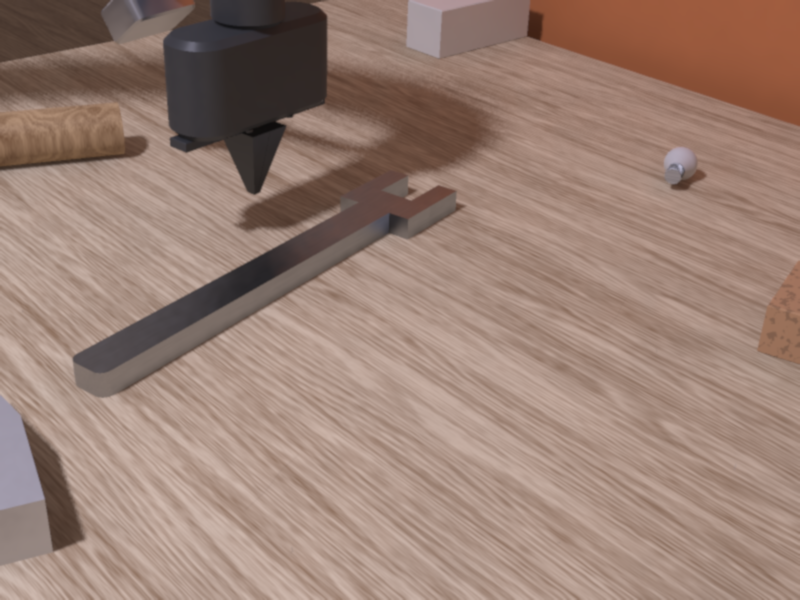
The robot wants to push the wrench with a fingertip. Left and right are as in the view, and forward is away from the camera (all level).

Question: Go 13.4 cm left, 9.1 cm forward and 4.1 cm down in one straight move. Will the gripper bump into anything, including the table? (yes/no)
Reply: yes
